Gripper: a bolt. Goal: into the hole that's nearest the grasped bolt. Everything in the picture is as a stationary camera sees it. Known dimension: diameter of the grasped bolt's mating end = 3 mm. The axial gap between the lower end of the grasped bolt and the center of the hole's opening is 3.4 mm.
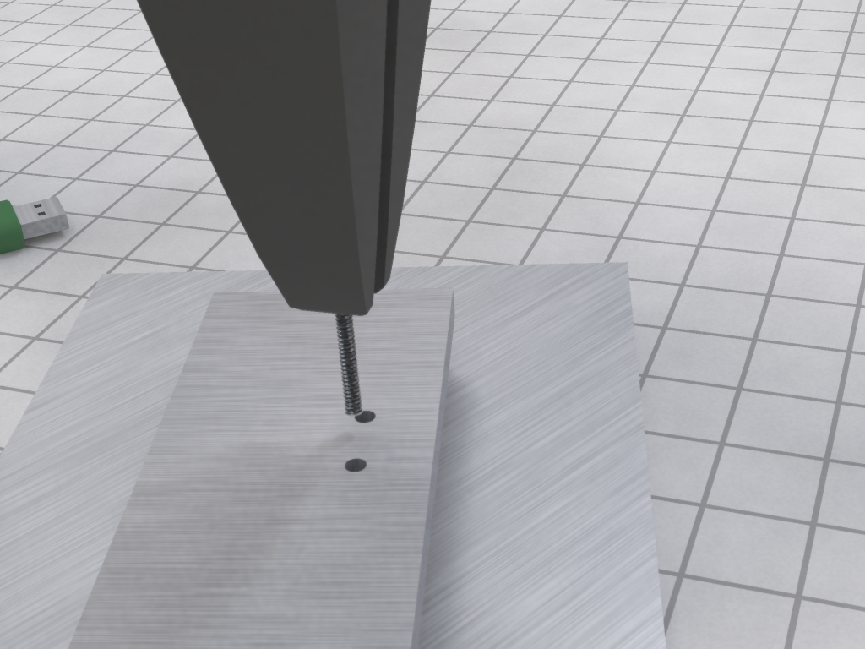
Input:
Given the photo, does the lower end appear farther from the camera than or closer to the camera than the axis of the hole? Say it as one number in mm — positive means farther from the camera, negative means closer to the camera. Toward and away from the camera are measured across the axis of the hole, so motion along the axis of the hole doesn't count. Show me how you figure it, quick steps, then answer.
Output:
Lower end at [354, 413], hole at [365, 416]
Gap along the axis ≈ 3.4 mm
Pushed straight in, it lands at [355, 429]
Its miss has a component of 12.1 px closer to the camera
Scale that way ≈ 3.37 px/mm
Offset = 12.1 / 3.37 = 3.6 mm
Answer: -3.6

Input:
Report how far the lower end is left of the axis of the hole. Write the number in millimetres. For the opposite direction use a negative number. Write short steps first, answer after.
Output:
Lower end at [354, 413], hole at [365, 416]
Gap along the axis ≈ 3.4 mm
Pushed straight in, it lands at [355, 429]
Its miss has a component of 10.6 px left
Scale that way ≈ 5.91 px/mm
Offset = 10.6 / 5.91 = 1.8 mm
Answer: 1.8

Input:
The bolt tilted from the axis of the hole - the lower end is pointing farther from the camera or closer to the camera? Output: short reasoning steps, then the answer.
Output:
If it were straight, the bolt would be seen about 56° from end-on
It's seen about 71° from end-on
Its top leans 71 - 56 = 15° farther from the camera, so its lower end points closer to the camera
Answer: Closer

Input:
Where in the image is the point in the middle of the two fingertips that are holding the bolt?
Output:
[341, 299]

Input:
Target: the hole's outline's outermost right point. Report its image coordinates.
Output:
[375, 415]

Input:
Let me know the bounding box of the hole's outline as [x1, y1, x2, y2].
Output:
[354, 410, 375, 422]

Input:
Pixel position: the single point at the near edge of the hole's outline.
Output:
[365, 422]

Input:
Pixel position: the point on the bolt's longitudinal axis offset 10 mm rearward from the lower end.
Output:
[348, 356]

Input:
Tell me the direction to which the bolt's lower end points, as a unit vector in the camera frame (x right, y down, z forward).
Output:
[0.08, 0.96, 0.28]

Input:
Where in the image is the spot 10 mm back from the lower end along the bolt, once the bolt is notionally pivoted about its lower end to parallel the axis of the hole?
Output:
[348, 362]

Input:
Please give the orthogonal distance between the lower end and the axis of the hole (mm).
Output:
4.0
